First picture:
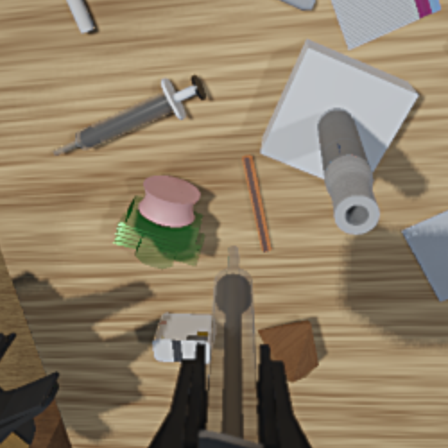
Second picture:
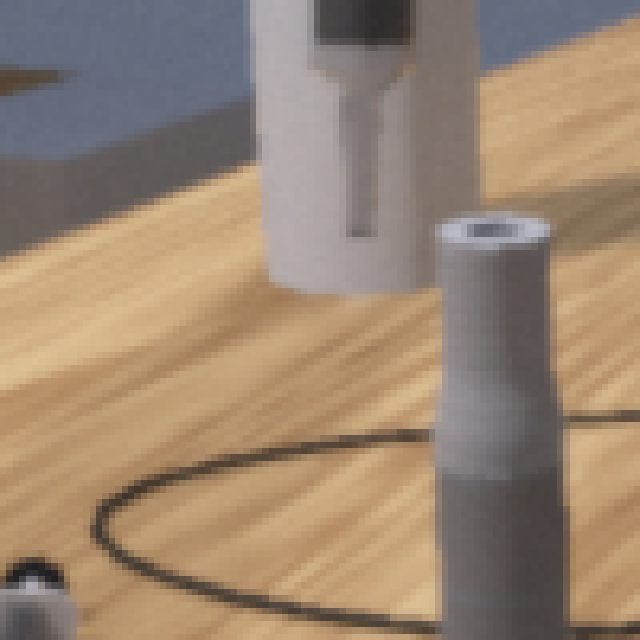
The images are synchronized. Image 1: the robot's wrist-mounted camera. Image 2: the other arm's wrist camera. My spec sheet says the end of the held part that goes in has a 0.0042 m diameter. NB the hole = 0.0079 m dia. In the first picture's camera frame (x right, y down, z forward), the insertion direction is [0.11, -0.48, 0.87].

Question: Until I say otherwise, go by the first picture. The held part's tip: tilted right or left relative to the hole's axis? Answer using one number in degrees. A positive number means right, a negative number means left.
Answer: -5
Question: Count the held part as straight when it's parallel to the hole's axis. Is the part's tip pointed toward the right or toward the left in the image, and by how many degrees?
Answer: Toward the left, 5°
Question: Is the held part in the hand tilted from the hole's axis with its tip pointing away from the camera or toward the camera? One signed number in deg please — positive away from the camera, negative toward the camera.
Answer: -1
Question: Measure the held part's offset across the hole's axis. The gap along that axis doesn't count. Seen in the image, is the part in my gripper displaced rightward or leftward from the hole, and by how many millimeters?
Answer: Leftward, 41 mm
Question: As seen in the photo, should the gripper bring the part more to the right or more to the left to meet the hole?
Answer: It should bring it more to the right.
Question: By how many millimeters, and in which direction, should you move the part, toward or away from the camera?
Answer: 7 mm toward the camera
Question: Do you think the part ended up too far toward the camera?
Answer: No
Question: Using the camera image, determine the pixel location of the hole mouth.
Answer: (356, 215)
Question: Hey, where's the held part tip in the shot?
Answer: (233, 249)
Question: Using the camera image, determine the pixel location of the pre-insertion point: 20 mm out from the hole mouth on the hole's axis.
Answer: (364, 247)
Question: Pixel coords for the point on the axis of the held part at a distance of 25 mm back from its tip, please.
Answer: (233, 295)
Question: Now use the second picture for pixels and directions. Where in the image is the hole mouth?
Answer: (494, 229)
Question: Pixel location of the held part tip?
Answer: (360, 234)
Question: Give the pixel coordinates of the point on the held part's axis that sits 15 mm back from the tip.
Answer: (361, 99)
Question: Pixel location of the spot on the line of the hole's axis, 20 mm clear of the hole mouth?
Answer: (490, 76)
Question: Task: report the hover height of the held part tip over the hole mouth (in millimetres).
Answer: 10 mm
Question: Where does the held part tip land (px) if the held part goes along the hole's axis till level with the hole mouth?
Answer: (364, 323)
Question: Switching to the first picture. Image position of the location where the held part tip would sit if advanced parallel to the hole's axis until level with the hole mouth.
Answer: (236, 233)
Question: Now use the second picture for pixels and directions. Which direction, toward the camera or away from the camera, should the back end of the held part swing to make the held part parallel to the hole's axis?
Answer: Toward
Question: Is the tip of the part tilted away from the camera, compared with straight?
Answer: No
